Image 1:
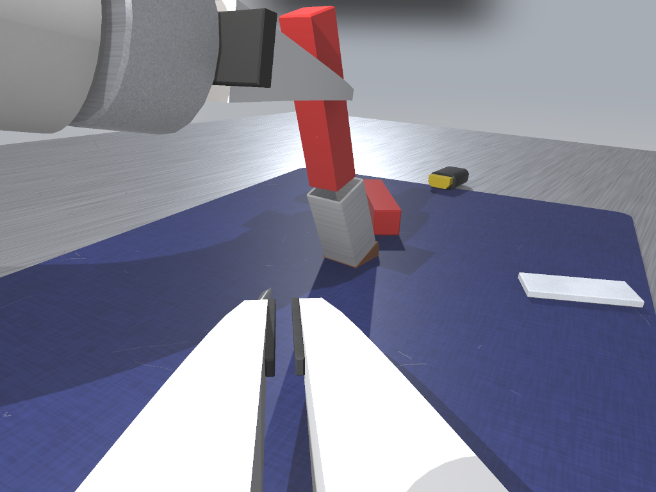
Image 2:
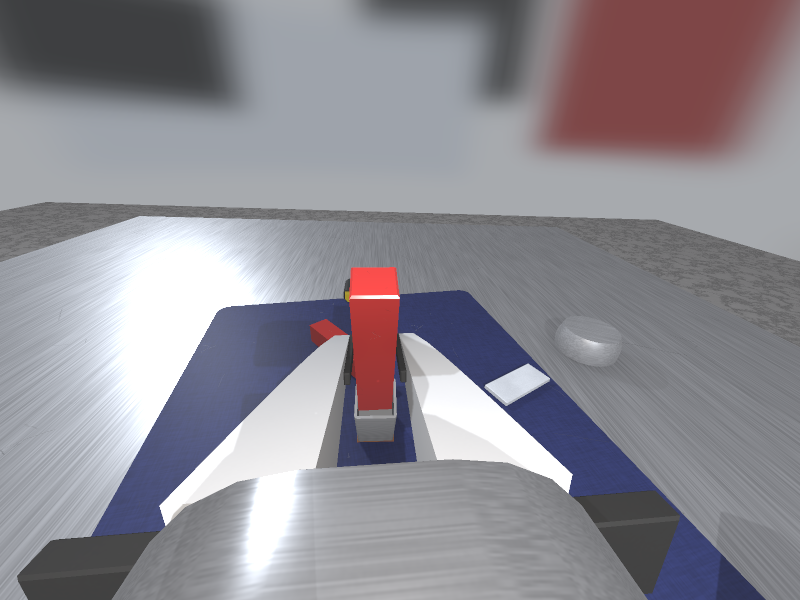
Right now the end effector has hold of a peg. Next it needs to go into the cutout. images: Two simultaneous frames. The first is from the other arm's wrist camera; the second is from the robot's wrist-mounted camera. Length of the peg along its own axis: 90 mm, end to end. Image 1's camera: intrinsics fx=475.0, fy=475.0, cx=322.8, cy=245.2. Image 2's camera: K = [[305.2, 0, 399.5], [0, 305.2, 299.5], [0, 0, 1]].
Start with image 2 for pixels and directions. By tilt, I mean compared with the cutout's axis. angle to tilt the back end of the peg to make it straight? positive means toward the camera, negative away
+7°
